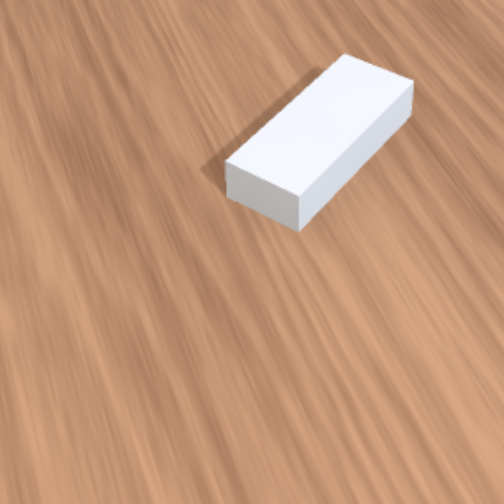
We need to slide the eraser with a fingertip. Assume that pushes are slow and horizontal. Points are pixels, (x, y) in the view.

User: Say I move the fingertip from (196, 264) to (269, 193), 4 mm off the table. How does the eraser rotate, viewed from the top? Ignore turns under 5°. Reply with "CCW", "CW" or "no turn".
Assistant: no turn
